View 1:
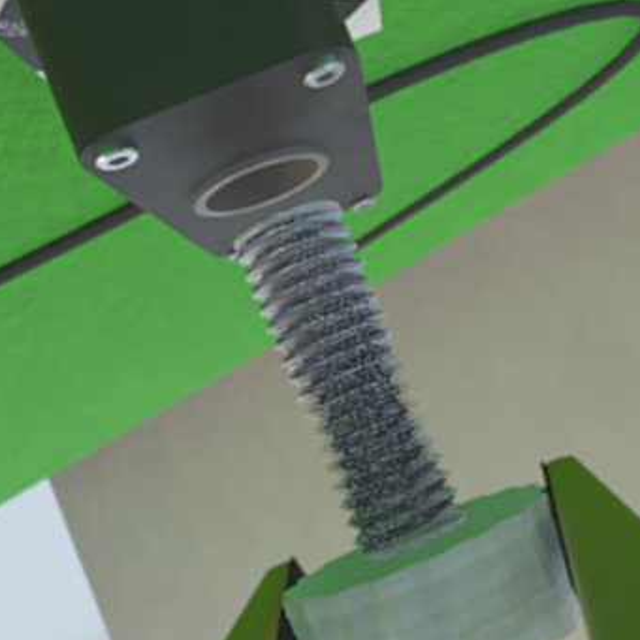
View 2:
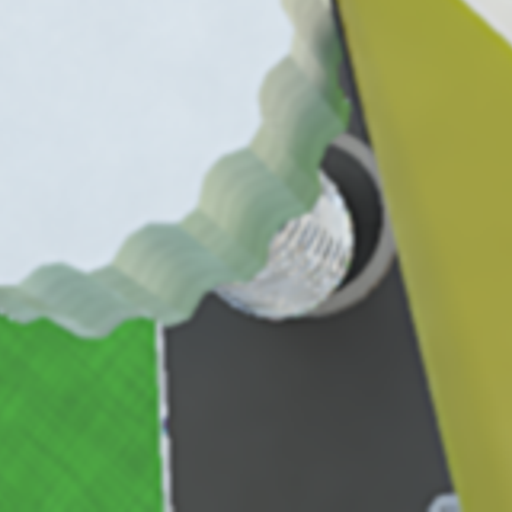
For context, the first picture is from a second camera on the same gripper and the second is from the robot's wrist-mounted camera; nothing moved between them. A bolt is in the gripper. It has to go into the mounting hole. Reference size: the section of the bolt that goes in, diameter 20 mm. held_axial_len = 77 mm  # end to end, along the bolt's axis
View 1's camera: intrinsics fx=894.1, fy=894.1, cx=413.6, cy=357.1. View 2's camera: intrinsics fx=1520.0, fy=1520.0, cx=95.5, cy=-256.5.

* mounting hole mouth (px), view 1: [262, 186]
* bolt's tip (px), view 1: [285, 223]
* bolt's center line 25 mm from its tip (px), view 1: [341, 358]
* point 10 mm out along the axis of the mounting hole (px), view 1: [283, 238]
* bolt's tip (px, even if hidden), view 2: [279, 241]
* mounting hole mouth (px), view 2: [306, 217]
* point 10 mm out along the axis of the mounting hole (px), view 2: [285, 195]
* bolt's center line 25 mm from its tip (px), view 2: [218, 183]
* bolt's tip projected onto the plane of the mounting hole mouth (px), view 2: [297, 259]
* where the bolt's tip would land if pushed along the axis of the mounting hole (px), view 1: [266, 175]
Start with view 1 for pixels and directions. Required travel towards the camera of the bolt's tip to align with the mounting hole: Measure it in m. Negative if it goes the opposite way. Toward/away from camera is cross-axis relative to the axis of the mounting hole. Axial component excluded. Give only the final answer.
-0.0055
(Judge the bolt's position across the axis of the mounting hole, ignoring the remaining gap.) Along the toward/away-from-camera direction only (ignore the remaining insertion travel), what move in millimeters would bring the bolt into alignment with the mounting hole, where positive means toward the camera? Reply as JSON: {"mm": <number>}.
{"mm": -5.5}
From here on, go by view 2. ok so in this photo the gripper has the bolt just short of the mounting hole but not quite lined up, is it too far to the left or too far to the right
too far to the left
